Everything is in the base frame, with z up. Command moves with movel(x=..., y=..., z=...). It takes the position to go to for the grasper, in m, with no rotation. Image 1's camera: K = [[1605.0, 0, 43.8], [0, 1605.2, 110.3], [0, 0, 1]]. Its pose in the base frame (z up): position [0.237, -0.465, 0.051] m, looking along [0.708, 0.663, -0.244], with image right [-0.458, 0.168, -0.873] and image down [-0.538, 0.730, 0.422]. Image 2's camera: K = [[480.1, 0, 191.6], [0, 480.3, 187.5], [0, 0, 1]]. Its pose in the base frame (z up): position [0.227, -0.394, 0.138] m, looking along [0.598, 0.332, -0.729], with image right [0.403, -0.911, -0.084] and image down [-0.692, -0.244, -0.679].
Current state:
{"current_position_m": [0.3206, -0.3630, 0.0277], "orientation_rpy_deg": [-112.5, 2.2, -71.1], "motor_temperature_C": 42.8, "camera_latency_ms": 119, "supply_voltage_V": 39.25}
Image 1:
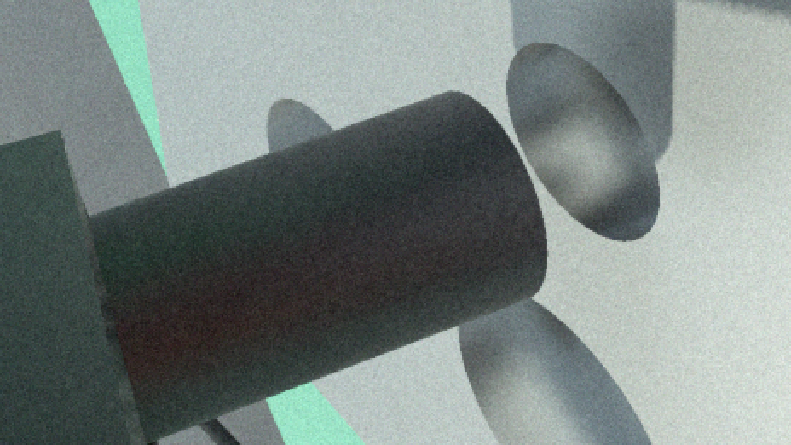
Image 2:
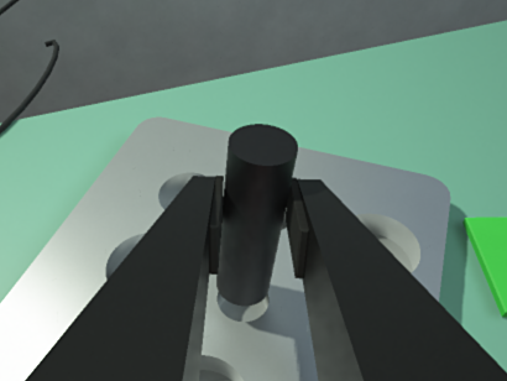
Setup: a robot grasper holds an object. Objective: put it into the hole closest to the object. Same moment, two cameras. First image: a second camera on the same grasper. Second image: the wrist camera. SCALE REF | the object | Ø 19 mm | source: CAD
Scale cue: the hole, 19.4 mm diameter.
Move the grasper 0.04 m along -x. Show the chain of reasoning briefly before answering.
Now at [0.3206, -0.3630, 0.0277]
Move by [-0.0400, 0.0000, 0.0000]
x: 0.3206 - 0.0400 = 0.2806
y: -0.3630 + 0.0000 = -0.3630
z: 0.0277 + 0.0000 = 0.0277
Answer: movel(x=0.2806, y=-0.3630, z=0.0277)
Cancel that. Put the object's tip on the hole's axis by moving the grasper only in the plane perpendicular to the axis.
movel(x=0.3208, y=-0.3630, z=0.0277)
